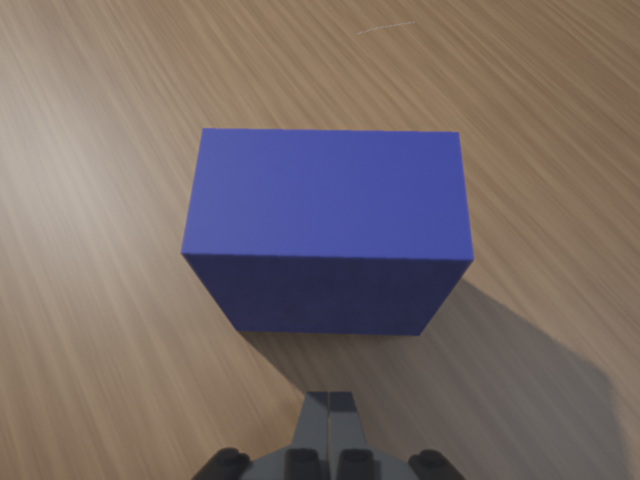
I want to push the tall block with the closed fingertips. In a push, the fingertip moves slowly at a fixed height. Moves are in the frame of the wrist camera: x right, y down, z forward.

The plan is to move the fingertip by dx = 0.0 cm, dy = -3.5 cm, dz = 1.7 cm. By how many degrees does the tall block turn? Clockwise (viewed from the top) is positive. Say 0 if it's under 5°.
0

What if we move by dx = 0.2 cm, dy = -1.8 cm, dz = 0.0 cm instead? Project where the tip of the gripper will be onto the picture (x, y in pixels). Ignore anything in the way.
[337, 364]

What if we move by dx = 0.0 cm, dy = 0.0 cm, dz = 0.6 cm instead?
[328, 419]

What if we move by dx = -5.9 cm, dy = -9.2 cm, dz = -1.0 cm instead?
[108, 96]
